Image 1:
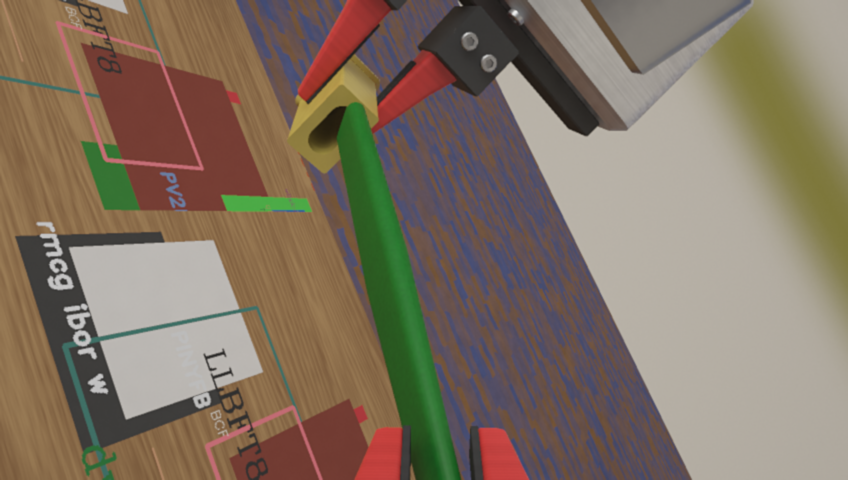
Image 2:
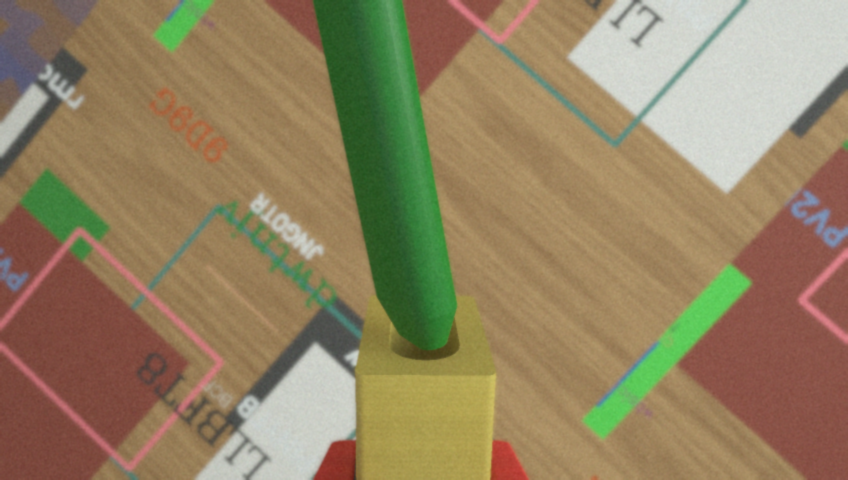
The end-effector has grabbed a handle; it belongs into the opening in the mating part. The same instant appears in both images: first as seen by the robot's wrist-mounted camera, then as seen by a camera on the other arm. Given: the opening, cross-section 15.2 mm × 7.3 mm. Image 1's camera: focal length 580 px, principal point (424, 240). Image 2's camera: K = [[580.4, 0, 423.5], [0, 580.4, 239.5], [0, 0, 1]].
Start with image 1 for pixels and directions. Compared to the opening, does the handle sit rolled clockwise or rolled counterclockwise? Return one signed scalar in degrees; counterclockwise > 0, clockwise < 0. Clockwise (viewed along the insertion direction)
26
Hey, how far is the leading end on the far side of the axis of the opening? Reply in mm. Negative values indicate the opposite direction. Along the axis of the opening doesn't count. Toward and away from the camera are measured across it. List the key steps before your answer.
Image 1: leading end at (348, 117), opening at (332, 130)
Image 2: leading end at (421, 336), opening at (423, 328)
Let g be the gap along the axis, d the offset away from image 1's camera, and s the offset to the right in image 1
s ≈ 3.7 mm
In image 1 it looks -3.8 mm out along the axis: 0.31 g + 0.95 d - 0.04 s = -3.8
In image 2 it looks -0.8 mm out along the axis: 0.92 g + 0.31 d - 0.25 s = -0.8
Solving: g = 1.6 mm, d = -4.4 mm
=> -4.4
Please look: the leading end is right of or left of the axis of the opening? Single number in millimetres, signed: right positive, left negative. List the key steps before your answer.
Leading end at (348, 117), opening at (332, 130)
Gap along the axis ≈ 1.6 mm
Pushed straight in, it lands at (348, 115)
Its miss has a component of 14.8 px right
Scale that way ≈ 3.96 px/mm
Offset = 14.8 / 3.96 = 3.7 mm
=> 3.7
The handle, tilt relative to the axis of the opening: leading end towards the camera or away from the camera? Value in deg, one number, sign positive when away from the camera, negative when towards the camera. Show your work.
Leading end at (348, 117)
50 mm back along its center line: (378, 238)
If it were straight, that would be at (343, 201)
The difference has a component of 35.3 px away from the camera
At about 4.93 px/mm, that's 35.3 / 4.93 = 7.2 mm
Its tail end leans asin(7.2 / 50) = 8° that way, so its leading end points towards the camera
=> -8
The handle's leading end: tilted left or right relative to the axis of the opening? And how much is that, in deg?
left, 8°
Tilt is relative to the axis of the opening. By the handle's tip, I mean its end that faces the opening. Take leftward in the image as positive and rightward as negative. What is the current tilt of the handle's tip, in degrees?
8°
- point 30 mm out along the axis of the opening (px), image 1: (326, 175)
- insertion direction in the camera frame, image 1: [-0.10, -0.48, 0.87]
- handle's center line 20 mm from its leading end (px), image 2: (381, 136)
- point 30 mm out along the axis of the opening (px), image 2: (429, 41)
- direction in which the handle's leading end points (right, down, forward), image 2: [0.18, 0.96, 0.23]
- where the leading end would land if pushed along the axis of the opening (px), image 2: (421, 351)
